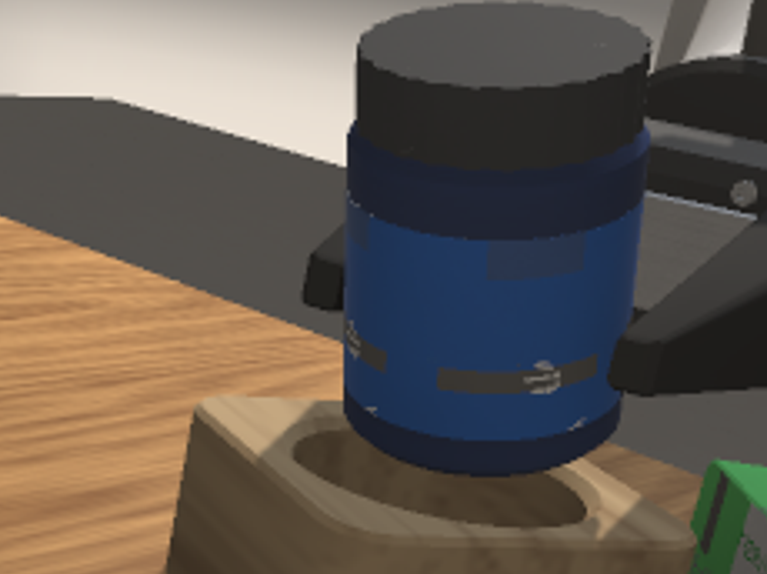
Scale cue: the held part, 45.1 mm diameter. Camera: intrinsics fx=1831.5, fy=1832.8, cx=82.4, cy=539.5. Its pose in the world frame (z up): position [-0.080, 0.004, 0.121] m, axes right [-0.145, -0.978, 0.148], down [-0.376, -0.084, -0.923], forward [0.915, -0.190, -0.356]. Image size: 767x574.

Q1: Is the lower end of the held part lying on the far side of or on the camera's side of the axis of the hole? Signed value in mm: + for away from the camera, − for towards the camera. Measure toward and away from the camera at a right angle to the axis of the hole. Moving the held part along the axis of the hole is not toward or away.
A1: 3

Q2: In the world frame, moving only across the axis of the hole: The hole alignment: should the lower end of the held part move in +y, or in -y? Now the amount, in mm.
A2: 5 mm +y

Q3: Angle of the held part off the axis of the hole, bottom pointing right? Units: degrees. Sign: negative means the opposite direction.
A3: 9

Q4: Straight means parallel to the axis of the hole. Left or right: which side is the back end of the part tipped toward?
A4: Left

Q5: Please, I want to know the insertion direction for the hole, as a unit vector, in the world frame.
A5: [0.00, 0.00, -1.00]

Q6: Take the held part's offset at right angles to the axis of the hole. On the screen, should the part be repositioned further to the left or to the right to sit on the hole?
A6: It should be repositioned further to the left.

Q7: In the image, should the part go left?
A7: Yes

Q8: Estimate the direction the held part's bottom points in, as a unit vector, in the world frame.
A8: [0.15, -0.23, -0.96]

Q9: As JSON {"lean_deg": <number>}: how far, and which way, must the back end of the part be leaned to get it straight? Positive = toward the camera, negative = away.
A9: {"lean_deg": -13}

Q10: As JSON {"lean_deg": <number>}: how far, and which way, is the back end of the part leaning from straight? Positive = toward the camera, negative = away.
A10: {"lean_deg": 13}

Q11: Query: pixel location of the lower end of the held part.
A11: [479, 415]

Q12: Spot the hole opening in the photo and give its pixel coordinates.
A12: [440, 467]

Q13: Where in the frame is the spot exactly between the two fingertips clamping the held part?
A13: [470, 322]

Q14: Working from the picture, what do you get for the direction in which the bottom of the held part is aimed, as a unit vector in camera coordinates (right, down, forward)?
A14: [0.06, 0.85, 0.52]

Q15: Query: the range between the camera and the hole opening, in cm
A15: 31.2 cm

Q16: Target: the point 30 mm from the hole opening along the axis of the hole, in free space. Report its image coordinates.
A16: [480, 293]

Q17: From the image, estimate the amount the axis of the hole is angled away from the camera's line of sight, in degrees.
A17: 73

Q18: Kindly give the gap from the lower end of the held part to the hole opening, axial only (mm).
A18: 9

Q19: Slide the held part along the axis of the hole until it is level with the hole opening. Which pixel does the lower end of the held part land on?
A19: [466, 467]

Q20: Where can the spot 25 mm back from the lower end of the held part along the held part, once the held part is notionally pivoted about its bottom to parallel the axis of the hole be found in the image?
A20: [513, 269]

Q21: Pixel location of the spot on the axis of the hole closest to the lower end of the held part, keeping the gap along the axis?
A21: [452, 415]
